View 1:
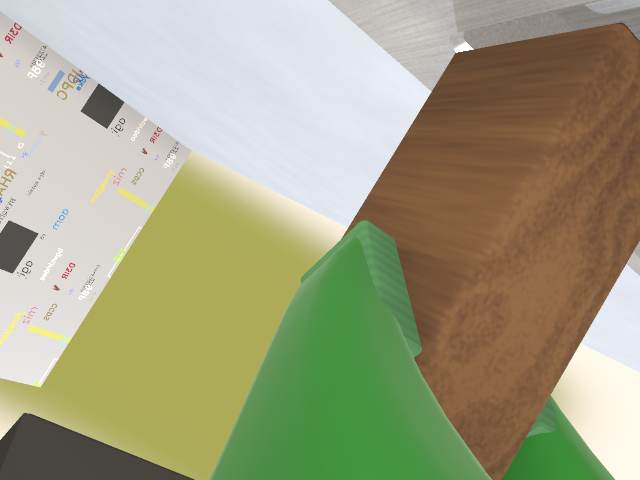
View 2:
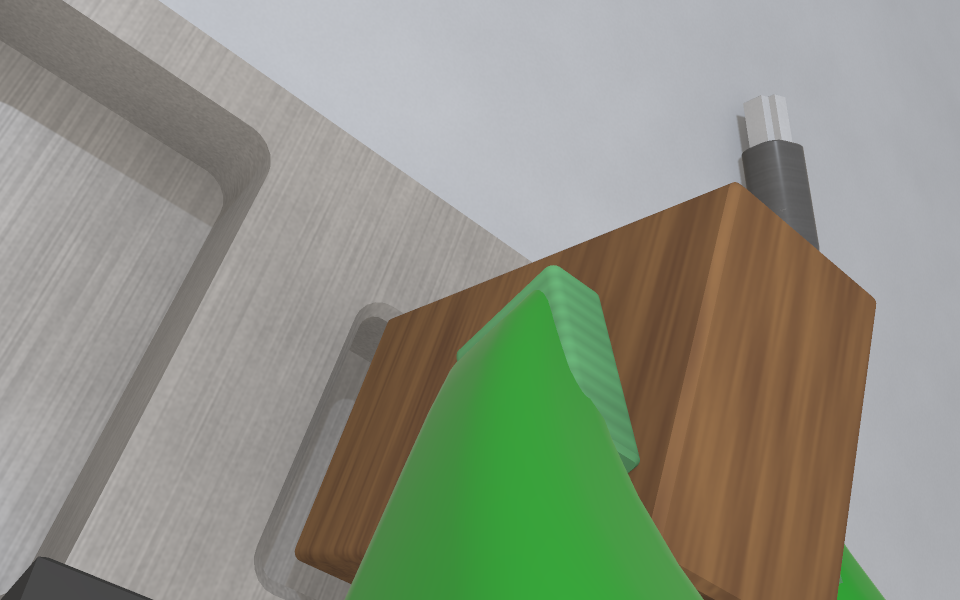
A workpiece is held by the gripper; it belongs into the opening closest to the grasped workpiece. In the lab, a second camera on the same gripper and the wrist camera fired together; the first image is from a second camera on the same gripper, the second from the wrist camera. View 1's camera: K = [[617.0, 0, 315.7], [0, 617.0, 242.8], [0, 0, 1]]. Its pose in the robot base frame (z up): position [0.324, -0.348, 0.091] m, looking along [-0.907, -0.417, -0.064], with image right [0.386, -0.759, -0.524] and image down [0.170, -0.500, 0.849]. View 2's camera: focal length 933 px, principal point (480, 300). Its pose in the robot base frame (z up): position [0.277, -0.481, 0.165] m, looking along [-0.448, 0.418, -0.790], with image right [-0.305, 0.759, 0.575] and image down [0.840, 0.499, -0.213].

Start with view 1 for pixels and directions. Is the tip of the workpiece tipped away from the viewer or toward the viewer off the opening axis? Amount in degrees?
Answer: 0 degrees
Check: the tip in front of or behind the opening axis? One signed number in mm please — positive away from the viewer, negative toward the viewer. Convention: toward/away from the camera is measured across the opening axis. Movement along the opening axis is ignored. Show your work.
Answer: View 1: tip at (568, 81), opening at (580, 78)
View 2: tip at (407, 464), opening at (396, 470)
Let g be the gap along the axis, d the offset away from view 1's camera, and s the offset to the right in view 1
s ≈ -1.6 mm
In view 1 it looks 1.3 mm out along the axis: 0.89 g + 0.46 d = 1.3
In view 2 it looks -0.8 mm across the axis (down is positive): -0.99 d + 0.11 s = -0.8
Solving: g = 1.1 mm, d = 0.6 mm
Answer: 0.6
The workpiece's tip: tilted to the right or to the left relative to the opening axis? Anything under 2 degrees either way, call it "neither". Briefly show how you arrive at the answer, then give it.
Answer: Tip at (568, 81)
50 mm back along its center line: (426, 318)
If it were straight, that would be at (426, 318)
The difference has a component of 0.1 px to the right
At about 5.84 px/mm, that's 0.1 / 5.84 = 0.0 mm
Its rear end leans asin(0.0 / 50) = 0° that way
Answer: neither
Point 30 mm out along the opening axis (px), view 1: (495, 220)
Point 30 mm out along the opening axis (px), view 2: (508, 455)
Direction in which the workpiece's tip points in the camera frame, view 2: [-0.57, 0.22, 0.79]
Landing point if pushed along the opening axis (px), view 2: (403, 464)
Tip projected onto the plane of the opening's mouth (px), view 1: (571, 76)
